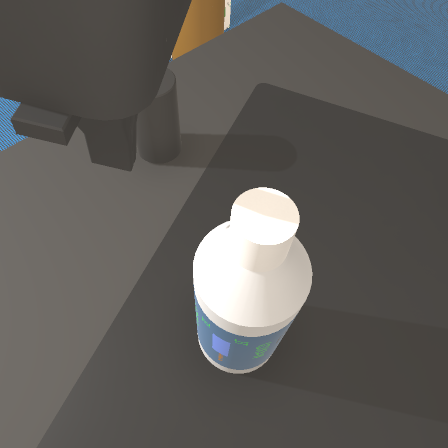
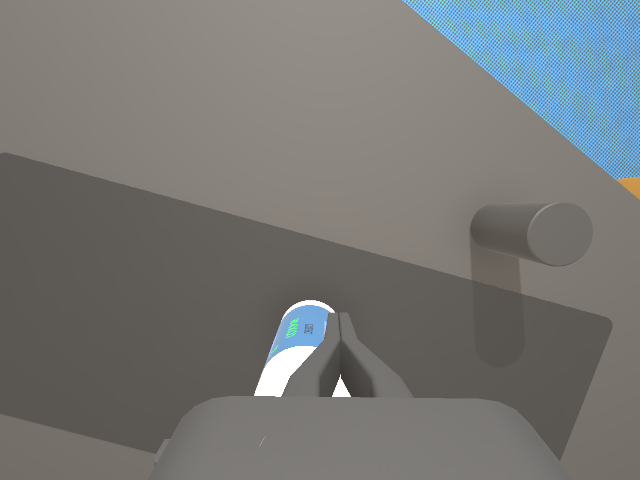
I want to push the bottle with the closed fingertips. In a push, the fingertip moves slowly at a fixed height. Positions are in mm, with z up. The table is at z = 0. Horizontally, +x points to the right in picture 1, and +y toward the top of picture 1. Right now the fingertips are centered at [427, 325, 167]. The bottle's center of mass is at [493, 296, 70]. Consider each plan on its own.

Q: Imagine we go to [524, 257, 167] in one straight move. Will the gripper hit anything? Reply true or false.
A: true

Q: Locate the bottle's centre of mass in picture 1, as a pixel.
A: [244, 300]

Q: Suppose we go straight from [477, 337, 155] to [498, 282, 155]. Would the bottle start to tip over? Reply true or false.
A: true

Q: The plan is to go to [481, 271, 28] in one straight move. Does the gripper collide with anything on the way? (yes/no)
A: yes

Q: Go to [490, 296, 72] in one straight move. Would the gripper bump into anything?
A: Yes
